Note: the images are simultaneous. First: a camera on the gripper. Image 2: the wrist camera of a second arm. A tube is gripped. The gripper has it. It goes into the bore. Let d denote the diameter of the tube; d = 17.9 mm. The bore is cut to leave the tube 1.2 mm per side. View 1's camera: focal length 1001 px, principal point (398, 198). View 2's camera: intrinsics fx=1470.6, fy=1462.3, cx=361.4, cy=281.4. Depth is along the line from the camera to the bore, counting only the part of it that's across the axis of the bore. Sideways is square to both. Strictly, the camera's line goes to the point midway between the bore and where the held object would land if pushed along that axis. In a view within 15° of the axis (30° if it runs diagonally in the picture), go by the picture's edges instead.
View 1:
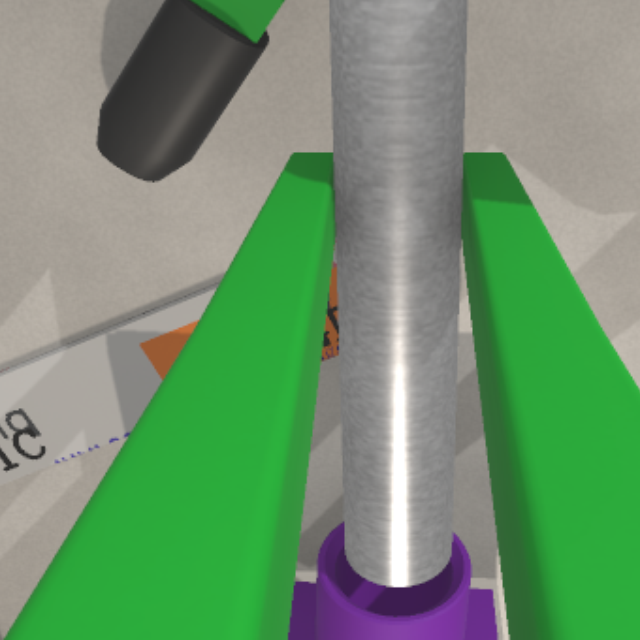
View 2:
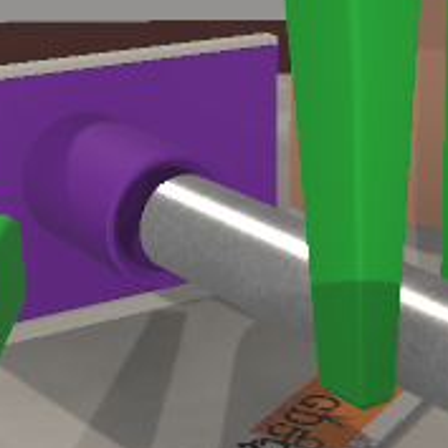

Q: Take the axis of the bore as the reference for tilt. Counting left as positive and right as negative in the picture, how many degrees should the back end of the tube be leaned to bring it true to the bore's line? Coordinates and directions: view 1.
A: -3°

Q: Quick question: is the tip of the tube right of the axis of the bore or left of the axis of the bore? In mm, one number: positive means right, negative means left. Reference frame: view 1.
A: +0.5

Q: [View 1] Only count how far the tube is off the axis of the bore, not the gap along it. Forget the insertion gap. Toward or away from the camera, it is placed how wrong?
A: Too much toward the camera

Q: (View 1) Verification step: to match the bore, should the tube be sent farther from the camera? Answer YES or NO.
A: YES
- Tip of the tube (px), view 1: (398, 545)
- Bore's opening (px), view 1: (394, 561)
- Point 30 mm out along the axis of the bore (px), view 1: (404, 416)
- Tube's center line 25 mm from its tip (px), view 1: (398, 423)
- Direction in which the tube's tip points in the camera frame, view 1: [0.00, 0.91, 0.41]
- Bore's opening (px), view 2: (170, 222)
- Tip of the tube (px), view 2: (182, 222)
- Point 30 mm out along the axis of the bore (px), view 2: (262, 269)
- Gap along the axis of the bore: 4.7 mm
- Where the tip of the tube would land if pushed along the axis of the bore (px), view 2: (168, 215)
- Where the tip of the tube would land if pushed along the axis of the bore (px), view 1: (396, 567)

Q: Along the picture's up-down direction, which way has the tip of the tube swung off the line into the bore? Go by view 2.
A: Downward

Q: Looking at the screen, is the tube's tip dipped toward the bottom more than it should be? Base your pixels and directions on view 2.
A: Yes

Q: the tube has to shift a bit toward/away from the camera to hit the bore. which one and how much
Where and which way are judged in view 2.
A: away, 1.1 mm

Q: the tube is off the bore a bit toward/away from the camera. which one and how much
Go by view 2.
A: toward, 1.1 mm
